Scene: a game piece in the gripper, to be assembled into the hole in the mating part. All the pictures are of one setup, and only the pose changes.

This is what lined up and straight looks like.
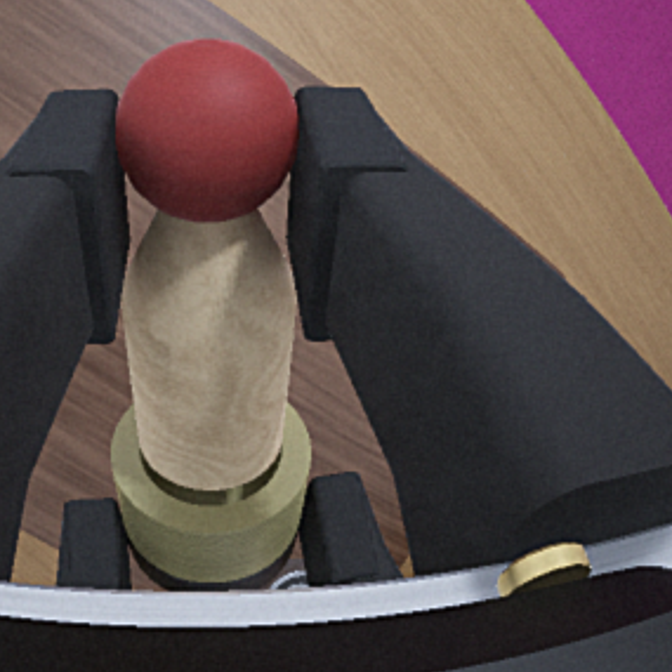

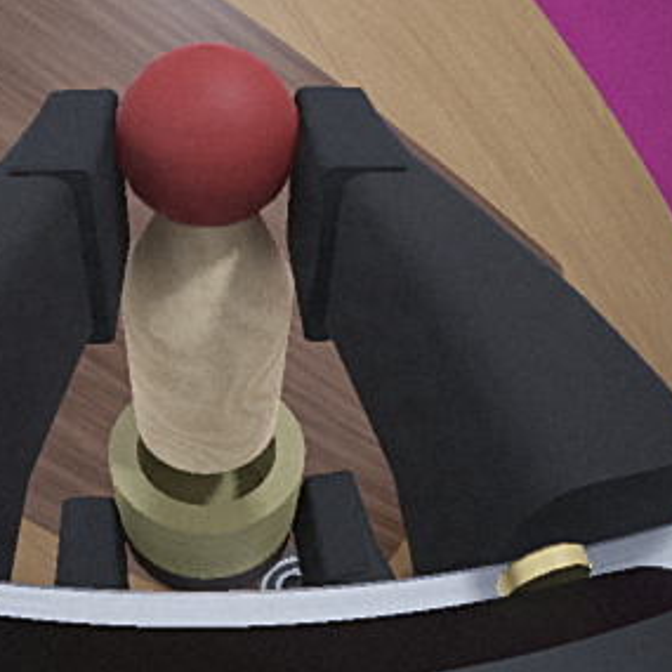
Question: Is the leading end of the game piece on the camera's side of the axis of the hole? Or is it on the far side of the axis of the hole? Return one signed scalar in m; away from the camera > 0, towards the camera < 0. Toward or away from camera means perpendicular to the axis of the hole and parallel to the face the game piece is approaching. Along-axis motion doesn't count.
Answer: +0.003
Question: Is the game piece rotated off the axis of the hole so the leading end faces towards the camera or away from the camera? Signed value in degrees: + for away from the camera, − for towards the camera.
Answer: +3
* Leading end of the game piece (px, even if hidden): (206, 415)

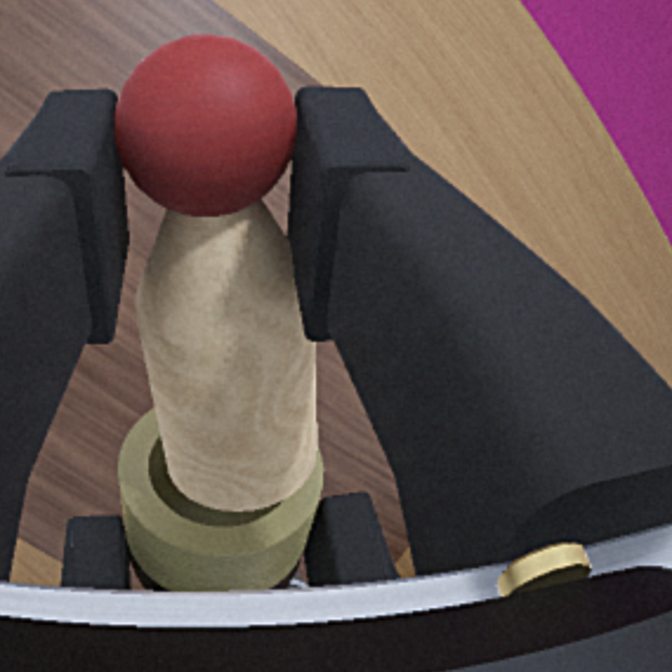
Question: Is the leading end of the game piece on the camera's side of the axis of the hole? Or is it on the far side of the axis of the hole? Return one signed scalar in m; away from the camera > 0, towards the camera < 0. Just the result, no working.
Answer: -0.001
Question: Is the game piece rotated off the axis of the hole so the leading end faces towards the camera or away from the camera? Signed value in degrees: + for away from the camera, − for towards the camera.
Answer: -6
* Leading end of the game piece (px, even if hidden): (241, 455)

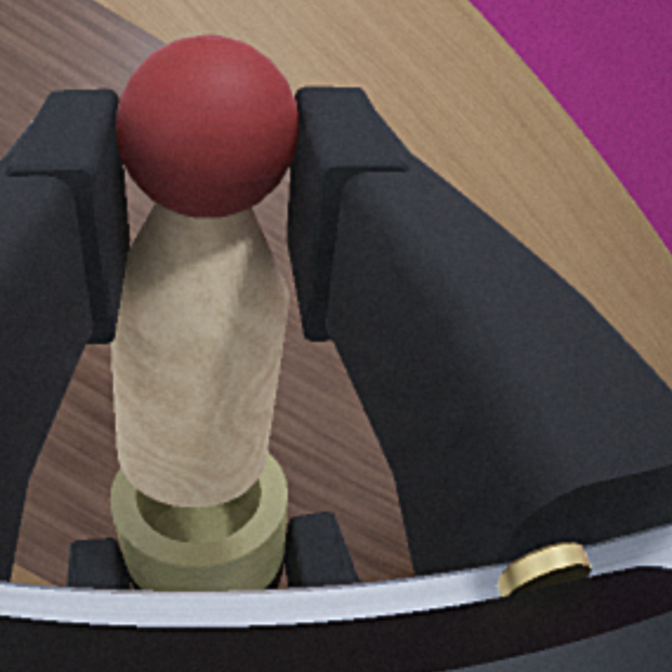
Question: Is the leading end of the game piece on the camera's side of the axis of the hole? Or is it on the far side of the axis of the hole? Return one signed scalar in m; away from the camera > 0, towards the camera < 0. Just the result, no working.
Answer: -0.010
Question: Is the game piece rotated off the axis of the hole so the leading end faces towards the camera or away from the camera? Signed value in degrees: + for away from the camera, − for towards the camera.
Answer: 0
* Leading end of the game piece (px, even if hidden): (191, 451)

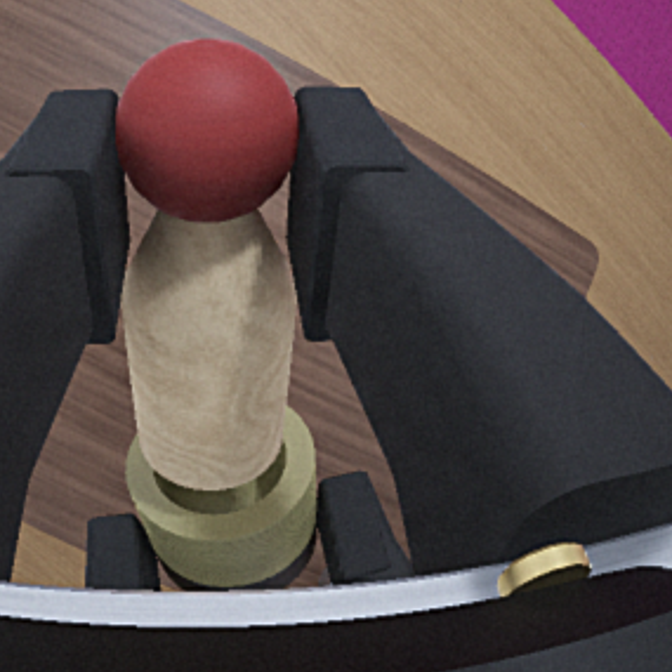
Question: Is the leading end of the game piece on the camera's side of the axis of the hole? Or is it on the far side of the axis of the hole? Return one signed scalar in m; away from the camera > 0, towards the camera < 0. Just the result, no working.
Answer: -0.002
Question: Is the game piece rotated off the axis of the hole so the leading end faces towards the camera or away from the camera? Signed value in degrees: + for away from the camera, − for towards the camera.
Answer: +2
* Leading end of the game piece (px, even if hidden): (210, 432)

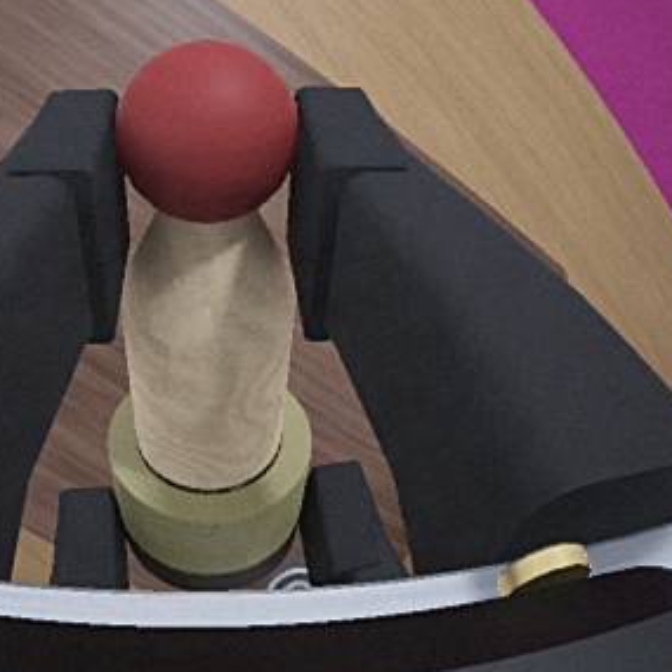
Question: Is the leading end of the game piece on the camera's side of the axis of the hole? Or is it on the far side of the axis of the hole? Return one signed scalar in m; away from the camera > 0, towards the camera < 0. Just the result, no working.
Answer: 0.000
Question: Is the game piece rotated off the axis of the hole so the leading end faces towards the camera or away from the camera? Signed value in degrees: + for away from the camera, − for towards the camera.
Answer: 0
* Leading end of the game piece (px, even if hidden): (208, 431)

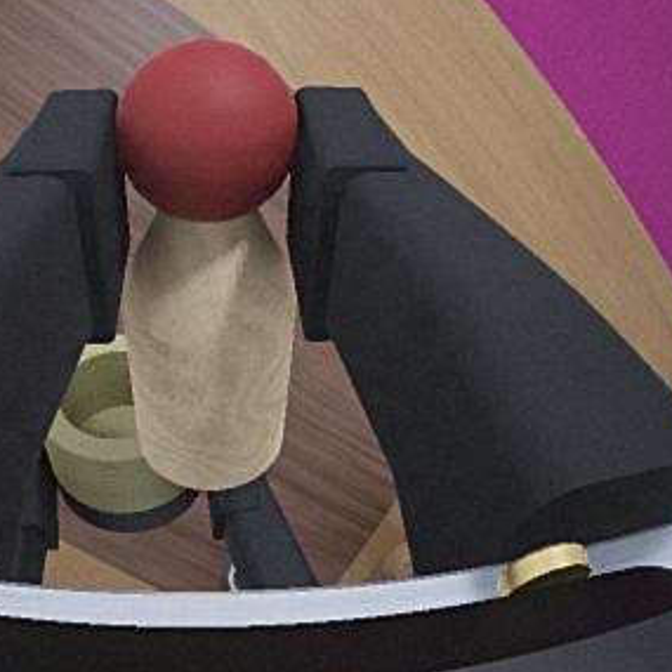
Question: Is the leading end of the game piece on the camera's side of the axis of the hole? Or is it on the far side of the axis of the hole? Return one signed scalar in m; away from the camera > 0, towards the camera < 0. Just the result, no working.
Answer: -0.025
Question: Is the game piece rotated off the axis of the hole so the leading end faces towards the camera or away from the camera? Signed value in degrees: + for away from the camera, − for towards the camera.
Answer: 0
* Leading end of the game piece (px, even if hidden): (210, 432)

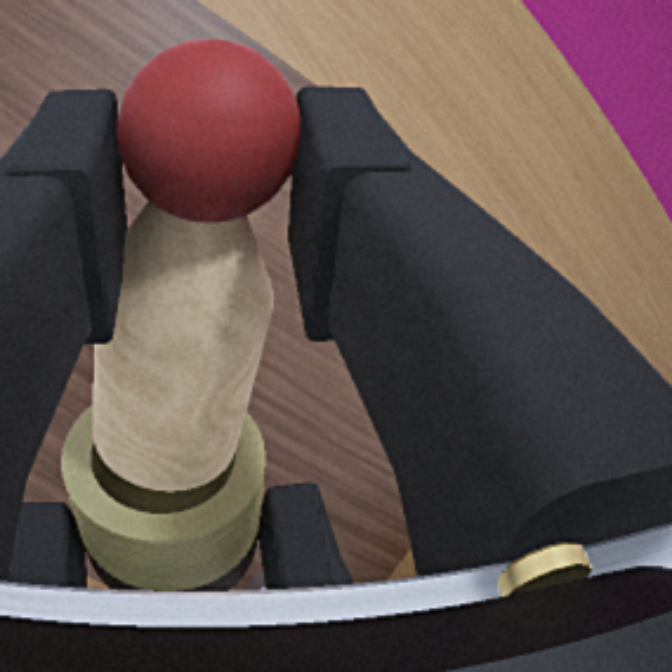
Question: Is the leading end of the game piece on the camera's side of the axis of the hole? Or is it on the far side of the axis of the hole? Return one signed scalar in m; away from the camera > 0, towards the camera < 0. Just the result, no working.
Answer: +0.002
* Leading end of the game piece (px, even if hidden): (165, 433)
